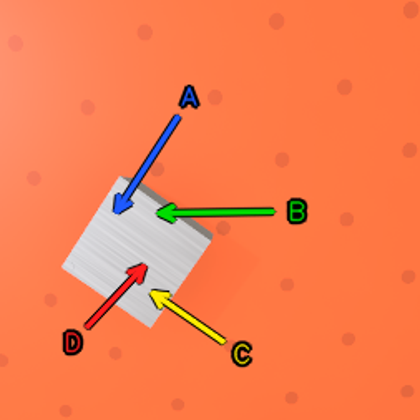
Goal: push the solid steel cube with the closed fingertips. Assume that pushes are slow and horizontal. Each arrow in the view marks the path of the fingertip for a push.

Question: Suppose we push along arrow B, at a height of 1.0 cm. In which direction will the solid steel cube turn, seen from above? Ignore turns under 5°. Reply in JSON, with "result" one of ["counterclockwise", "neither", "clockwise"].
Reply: {"result": "counterclockwise"}
